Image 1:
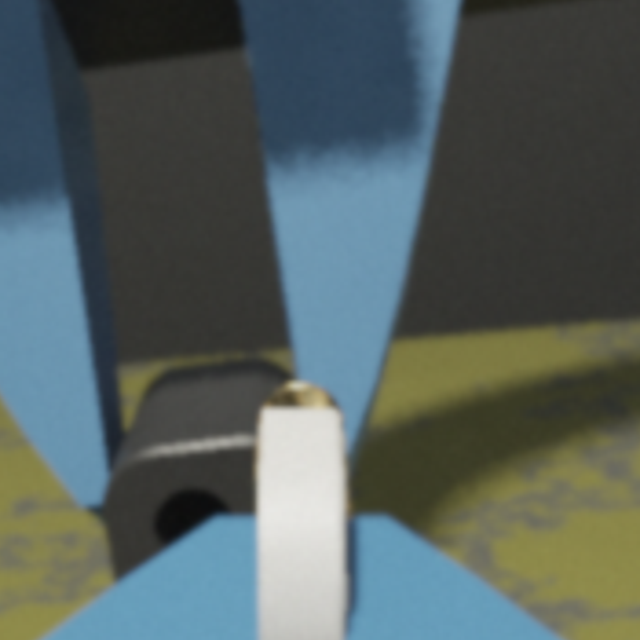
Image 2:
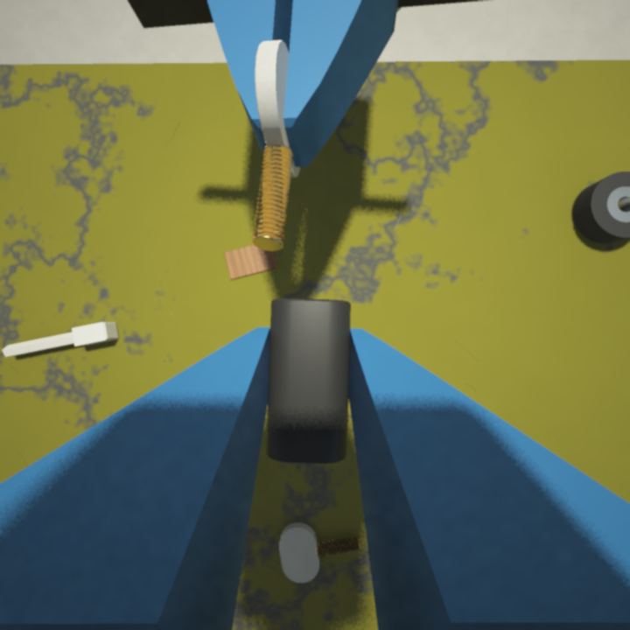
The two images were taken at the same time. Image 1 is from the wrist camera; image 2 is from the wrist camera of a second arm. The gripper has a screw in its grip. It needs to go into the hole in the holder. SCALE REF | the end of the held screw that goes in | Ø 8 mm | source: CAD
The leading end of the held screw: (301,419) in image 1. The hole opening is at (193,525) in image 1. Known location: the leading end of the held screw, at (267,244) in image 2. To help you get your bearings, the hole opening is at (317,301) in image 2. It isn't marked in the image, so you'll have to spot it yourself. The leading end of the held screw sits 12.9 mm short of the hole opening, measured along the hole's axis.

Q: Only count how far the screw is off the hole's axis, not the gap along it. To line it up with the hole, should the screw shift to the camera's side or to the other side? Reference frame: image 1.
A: the other side
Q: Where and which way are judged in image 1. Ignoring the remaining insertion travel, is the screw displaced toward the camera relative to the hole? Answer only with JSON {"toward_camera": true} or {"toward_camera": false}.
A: {"toward_camera": true}
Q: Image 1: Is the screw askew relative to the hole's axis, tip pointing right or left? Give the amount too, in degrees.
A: 1° right
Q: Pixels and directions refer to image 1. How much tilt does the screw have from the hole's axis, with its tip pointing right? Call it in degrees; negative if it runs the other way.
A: 1
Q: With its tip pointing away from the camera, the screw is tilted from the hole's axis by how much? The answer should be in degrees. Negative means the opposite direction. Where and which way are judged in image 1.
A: -10
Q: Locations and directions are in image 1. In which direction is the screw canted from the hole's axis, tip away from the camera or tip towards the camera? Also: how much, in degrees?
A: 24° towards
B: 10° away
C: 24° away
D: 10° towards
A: D
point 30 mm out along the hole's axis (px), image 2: (320,202)
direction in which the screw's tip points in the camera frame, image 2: [-0.08, 0.98, -0.20]
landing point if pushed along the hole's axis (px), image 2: (265,295)
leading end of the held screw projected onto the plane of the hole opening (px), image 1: (297,388)
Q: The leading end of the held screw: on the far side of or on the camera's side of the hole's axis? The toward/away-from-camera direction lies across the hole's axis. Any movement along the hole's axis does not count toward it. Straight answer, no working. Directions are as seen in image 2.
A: camera's side
